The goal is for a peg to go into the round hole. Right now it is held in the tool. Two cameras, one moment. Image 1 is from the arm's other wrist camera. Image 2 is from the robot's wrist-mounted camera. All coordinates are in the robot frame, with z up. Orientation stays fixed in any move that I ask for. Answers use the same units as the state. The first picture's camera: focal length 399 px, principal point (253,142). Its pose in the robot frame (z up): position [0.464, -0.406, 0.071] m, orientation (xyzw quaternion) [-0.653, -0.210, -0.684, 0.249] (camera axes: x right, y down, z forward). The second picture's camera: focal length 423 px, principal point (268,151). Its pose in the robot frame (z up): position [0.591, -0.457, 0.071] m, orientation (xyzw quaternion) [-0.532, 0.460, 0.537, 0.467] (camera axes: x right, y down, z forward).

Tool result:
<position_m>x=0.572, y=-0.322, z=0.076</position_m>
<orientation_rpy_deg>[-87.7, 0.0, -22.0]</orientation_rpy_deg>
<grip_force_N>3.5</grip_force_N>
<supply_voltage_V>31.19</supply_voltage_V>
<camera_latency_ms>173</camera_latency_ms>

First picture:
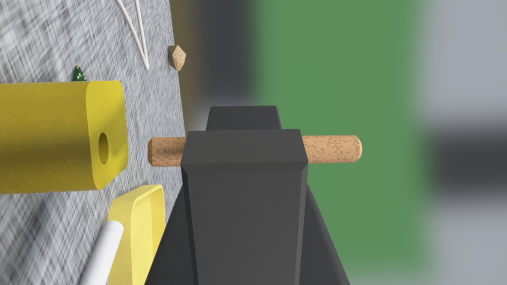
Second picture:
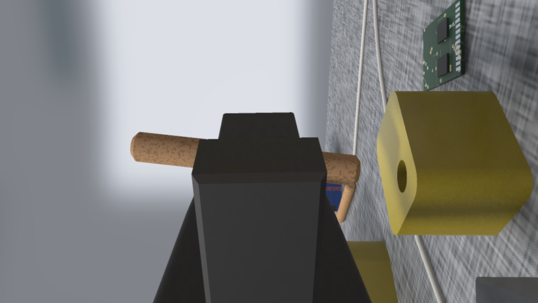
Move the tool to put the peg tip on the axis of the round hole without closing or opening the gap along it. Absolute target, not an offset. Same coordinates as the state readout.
x=0.570, y=-0.321, z=0.076
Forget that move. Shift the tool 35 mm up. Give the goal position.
x=0.572, y=-0.322, z=0.111
